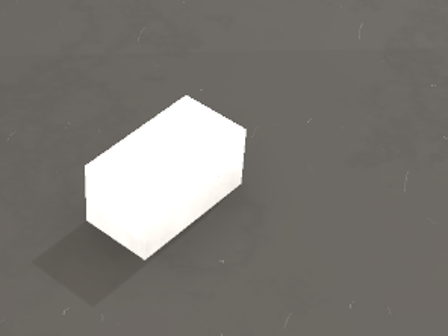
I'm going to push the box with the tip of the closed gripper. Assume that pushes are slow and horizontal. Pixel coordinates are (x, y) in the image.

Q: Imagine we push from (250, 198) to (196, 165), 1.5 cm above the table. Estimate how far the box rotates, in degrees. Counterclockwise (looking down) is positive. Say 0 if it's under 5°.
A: 31
